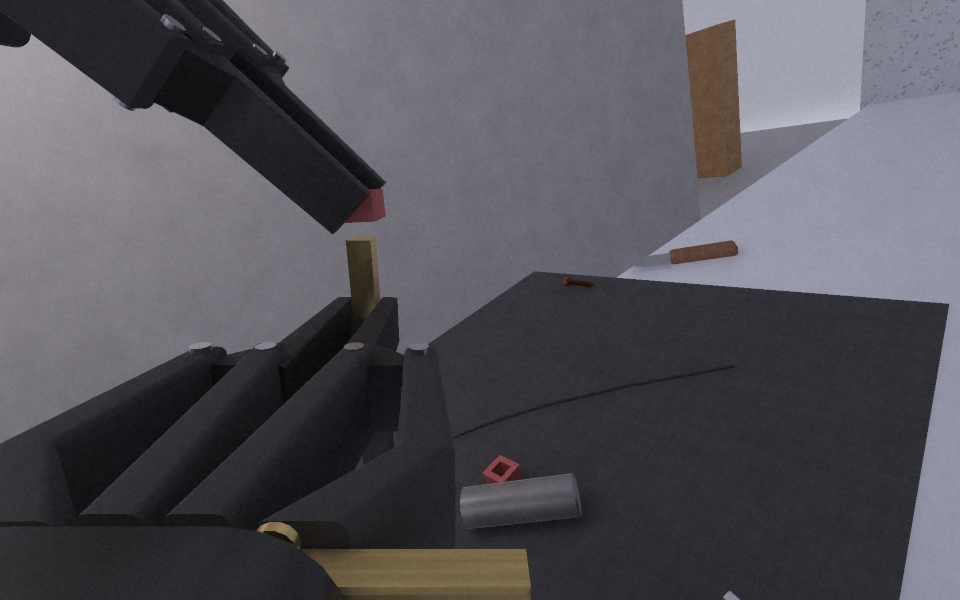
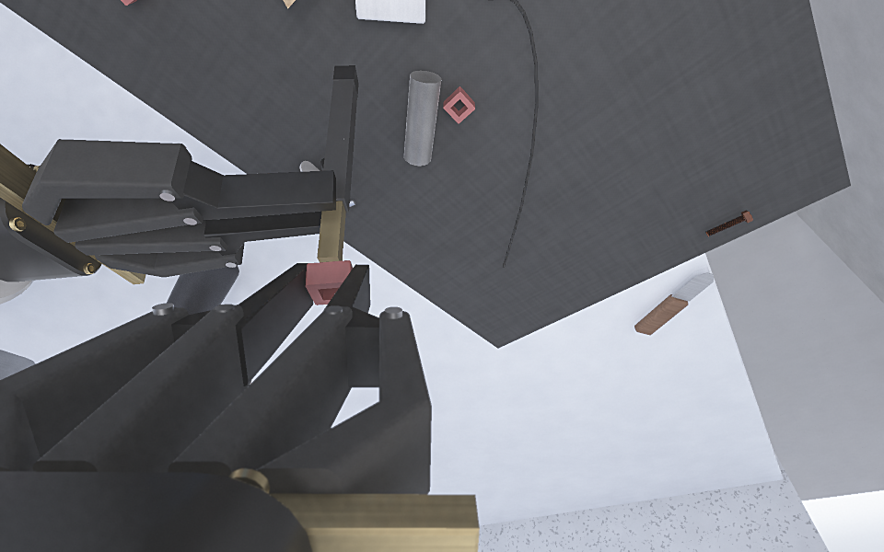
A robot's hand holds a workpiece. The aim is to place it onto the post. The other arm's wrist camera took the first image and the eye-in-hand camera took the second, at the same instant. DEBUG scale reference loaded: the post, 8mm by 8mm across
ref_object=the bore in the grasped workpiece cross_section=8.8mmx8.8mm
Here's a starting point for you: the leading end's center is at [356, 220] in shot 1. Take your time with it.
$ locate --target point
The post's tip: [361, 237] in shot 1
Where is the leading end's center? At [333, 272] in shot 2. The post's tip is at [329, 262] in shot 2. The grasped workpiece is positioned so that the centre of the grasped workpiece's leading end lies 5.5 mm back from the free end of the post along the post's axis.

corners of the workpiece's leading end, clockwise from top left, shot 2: [306, 263], [350, 259], [357, 281], [316, 284]
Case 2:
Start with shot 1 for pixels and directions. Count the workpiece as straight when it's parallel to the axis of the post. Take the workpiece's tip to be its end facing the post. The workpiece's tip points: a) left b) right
b
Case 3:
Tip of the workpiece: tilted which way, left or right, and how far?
2° to the right
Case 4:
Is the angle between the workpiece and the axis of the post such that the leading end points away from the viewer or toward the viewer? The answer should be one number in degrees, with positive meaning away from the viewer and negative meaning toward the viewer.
-4
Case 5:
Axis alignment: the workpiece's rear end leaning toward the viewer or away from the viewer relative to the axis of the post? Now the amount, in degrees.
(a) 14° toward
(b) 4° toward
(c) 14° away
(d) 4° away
d
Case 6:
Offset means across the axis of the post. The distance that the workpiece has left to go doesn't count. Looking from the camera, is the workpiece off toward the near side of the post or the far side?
Far side
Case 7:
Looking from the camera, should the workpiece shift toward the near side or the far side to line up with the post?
Near side
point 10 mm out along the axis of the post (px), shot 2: [327, 284]
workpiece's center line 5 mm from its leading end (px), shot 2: [332, 283]
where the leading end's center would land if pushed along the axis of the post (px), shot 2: [334, 260]
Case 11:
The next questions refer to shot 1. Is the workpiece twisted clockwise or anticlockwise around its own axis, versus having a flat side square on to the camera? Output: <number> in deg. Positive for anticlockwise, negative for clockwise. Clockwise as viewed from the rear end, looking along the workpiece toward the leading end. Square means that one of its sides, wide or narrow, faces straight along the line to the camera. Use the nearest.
-16
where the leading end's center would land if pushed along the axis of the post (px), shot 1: [358, 236]
